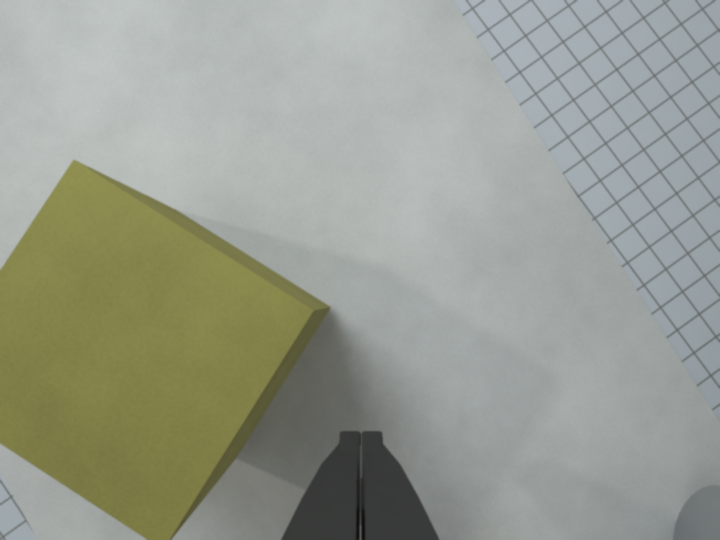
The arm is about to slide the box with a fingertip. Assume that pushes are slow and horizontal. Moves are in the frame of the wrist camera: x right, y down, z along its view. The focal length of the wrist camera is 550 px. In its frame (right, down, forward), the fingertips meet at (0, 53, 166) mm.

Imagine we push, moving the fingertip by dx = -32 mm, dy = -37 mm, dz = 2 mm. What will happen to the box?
It slides, and turns counterclockwise by about 15° (seen from above).
